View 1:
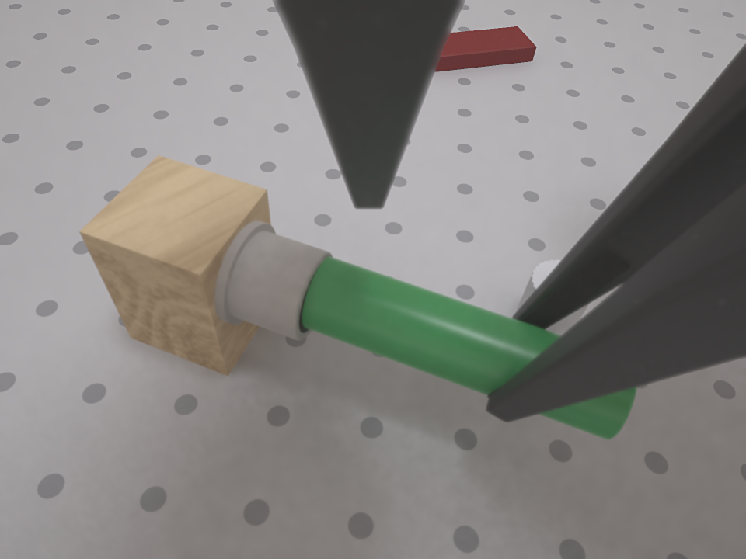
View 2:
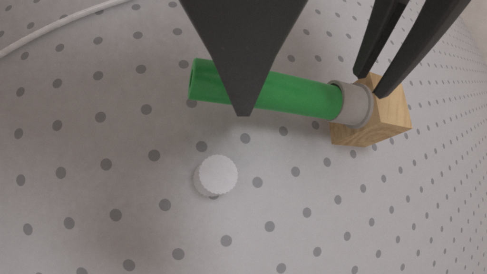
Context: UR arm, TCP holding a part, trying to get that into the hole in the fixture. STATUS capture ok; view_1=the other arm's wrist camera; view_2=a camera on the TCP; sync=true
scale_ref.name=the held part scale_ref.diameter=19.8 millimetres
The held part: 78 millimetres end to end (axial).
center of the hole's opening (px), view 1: (315, 296)
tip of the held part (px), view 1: (318, 292)
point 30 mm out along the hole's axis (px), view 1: (424, 334)
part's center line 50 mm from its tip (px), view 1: (504, 358)
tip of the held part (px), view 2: (331, 102)
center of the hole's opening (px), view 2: (331, 100)
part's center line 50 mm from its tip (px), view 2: (248, 87)
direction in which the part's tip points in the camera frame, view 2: [0.95, 0.09, 0.31]
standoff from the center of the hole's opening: 0.2 mm
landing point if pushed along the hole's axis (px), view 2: (331, 102)
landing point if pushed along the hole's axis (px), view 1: (318, 292)
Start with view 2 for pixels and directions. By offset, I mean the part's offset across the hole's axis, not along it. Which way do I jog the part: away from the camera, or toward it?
away
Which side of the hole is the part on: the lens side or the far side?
the lens side
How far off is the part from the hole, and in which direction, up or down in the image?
1.1 mm down
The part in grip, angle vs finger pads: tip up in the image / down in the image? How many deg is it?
0.0 deg
